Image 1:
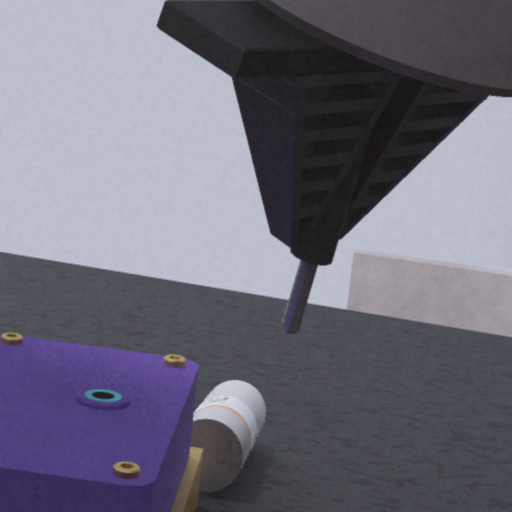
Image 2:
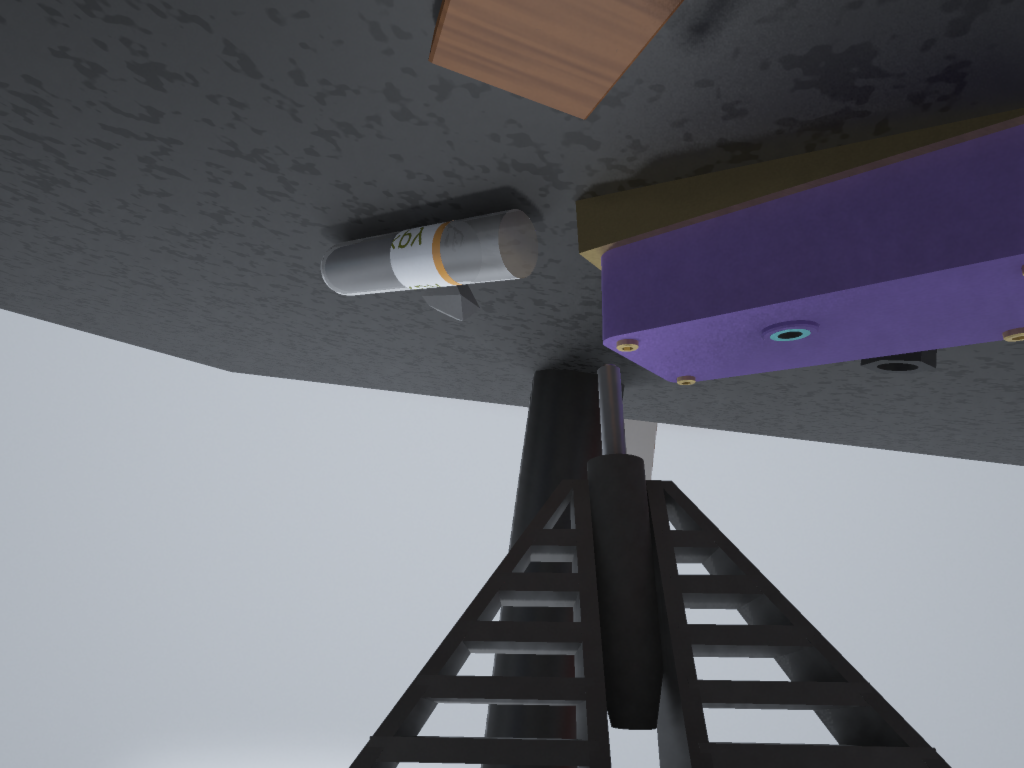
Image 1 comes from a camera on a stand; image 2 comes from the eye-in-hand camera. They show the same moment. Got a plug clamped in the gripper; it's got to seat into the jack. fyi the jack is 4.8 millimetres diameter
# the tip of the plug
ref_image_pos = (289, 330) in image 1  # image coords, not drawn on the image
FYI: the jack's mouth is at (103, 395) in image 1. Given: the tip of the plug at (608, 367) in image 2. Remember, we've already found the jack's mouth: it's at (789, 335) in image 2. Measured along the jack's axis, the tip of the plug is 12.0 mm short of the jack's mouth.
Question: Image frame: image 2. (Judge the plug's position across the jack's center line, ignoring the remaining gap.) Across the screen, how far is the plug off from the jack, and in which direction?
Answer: 33.6 mm to the left
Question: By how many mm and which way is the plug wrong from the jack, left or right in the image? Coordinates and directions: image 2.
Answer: 33.6 mm left
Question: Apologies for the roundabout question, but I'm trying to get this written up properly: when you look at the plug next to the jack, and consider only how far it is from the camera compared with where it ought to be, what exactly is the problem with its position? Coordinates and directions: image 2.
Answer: It's too close to the camera
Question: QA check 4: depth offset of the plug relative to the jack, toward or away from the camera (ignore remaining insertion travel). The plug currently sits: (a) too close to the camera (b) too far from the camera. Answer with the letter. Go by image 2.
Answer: a
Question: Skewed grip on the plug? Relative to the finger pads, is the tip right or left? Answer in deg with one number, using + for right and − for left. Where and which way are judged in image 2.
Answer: 0
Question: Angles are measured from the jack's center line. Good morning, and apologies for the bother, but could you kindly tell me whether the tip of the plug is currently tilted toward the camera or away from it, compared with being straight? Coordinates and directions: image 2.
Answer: Away
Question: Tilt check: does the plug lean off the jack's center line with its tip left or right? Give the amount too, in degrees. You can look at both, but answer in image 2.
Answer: 4 degrees left
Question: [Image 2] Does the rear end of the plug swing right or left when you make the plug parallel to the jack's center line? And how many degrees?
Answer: 4 degrees left
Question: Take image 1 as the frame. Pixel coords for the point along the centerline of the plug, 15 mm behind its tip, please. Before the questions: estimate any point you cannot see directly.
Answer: (307, 268)
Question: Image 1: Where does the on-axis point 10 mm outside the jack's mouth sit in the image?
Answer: (107, 348)
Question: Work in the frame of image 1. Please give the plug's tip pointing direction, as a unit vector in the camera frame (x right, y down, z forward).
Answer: [-0.24, 0.93, 0.28]
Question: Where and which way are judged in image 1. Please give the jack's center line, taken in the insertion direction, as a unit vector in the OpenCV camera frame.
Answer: [-0.10, 0.99, 0.14]
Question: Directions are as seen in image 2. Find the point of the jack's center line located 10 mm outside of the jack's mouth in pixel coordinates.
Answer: (794, 380)
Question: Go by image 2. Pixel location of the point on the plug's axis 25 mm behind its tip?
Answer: (618, 504)
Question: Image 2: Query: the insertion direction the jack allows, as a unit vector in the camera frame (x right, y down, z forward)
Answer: [0.02, -0.97, 0.25]
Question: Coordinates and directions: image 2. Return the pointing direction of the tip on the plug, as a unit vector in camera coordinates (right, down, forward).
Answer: [0.01, -0.90, 0.44]
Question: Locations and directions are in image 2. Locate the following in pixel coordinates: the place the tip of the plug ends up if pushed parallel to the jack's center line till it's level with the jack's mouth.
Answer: (607, 305)
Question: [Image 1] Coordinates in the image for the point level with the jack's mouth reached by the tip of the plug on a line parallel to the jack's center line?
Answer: (283, 384)
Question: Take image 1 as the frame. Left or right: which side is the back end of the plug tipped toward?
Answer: Right
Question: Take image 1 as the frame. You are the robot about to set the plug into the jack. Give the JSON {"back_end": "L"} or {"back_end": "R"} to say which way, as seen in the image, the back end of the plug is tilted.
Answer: {"back_end": "R"}
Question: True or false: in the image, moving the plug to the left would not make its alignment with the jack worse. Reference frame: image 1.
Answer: True
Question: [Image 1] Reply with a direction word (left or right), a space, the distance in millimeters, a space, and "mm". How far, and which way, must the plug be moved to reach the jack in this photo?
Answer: left 37.6 mm
